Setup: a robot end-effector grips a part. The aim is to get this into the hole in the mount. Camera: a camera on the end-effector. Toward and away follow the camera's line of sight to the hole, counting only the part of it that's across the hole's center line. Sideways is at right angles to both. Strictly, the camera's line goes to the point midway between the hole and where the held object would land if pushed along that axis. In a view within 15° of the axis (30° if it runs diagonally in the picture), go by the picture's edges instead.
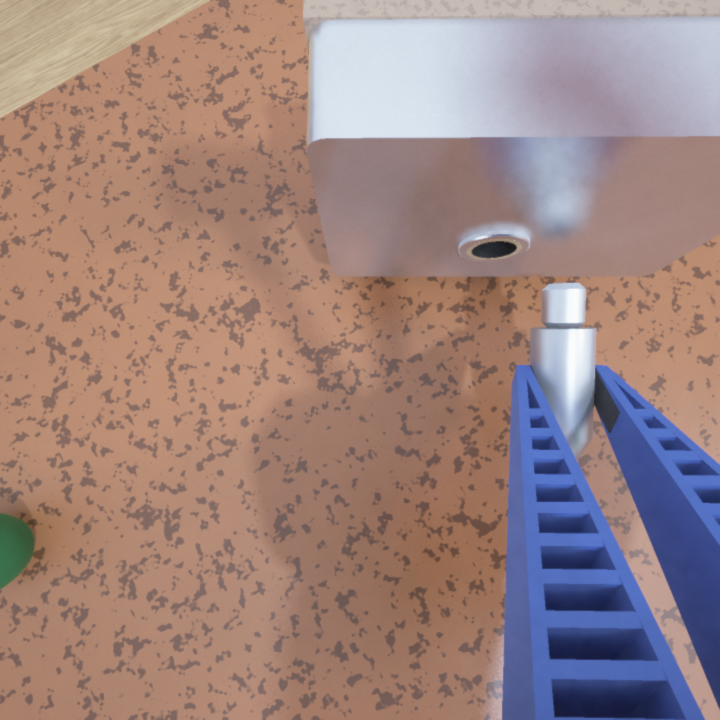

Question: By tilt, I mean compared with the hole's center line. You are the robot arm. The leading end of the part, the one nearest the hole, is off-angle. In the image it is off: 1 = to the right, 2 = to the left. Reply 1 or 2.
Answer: 1
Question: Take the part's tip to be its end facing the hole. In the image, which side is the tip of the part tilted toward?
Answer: Right
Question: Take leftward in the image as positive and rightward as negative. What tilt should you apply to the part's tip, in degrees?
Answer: 4.1°
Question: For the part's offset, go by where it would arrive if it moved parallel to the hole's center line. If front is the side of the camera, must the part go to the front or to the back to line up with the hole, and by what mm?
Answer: To the front, 16.6 mm.
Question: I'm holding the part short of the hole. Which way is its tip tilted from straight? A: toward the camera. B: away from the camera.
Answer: A
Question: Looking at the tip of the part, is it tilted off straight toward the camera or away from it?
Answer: Toward
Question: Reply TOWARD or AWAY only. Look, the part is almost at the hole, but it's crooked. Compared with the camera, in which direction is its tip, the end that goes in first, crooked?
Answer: TOWARD
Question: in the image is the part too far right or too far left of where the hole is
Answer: too far right
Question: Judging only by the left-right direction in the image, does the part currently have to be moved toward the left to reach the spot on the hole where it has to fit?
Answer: Yes
